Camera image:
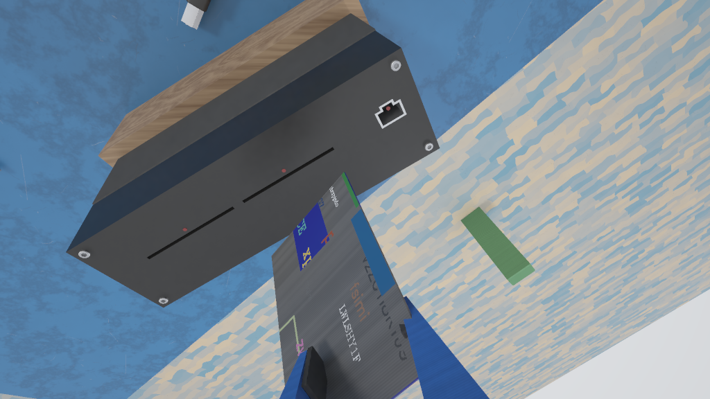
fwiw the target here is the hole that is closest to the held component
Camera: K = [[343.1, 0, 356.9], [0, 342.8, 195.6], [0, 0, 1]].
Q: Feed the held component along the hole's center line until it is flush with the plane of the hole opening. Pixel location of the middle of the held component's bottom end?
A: [297, 177]
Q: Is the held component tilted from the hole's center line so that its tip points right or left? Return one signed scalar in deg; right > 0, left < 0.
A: 0
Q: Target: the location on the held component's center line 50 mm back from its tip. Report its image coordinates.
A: [329, 308]
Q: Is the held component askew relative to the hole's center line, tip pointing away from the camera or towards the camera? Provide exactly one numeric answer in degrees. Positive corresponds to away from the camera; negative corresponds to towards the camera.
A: 0
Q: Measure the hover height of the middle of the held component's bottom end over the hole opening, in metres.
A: 0.033 m
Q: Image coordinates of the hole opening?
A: [287, 175]
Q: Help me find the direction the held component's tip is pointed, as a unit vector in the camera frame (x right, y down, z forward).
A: [-0.27, -0.57, 0.78]
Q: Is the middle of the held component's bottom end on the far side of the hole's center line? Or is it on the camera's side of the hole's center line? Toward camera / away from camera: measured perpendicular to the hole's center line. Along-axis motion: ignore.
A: Far side
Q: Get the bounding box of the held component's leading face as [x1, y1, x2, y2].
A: [273, 174, 343, 254]
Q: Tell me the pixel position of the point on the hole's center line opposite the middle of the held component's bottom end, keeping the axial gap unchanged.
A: [295, 214]
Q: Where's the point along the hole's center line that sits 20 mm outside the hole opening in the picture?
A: [292, 197]
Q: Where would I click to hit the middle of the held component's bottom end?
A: [306, 216]
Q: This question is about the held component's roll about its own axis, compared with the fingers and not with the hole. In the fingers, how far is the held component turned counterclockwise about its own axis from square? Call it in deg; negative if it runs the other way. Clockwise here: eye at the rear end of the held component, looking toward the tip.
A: 22
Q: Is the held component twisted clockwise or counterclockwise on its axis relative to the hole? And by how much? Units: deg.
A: Counterclockwise, 22°
